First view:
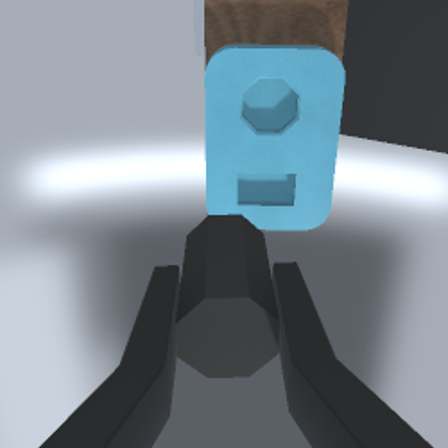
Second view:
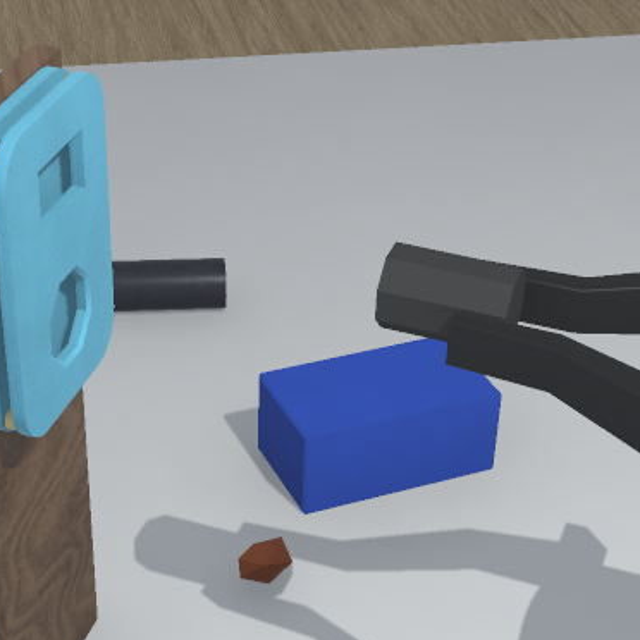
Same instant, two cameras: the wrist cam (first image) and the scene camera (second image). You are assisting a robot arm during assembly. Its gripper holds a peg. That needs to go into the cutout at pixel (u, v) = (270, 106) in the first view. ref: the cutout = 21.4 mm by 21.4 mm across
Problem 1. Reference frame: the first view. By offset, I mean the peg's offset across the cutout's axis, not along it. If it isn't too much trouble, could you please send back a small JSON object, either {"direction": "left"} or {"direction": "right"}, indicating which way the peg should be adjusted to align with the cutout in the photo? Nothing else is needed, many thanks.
{"direction": "right"}
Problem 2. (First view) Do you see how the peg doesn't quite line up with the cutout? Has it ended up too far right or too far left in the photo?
It's ended up too far left.
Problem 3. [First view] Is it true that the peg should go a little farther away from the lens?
No
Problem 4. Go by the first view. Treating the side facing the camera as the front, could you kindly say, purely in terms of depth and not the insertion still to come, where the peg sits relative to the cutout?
Behind it
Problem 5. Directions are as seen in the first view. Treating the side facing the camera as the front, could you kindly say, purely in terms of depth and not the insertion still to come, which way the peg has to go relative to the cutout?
Toward the front
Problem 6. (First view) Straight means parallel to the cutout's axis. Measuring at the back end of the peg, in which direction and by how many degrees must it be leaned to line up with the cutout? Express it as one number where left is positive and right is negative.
+2°
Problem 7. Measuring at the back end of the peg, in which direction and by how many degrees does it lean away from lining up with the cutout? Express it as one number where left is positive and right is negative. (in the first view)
-2°
